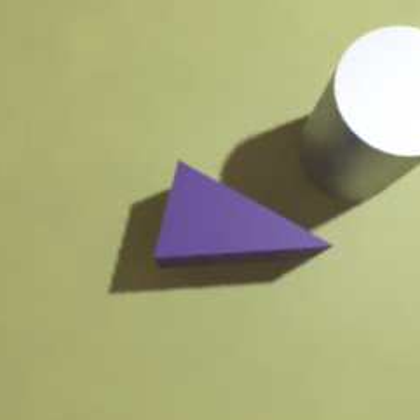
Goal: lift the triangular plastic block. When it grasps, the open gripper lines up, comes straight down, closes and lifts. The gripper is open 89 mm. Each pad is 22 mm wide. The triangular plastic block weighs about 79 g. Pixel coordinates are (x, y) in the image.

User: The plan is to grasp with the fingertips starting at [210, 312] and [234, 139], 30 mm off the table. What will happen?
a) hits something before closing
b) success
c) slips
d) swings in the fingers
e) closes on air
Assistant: b
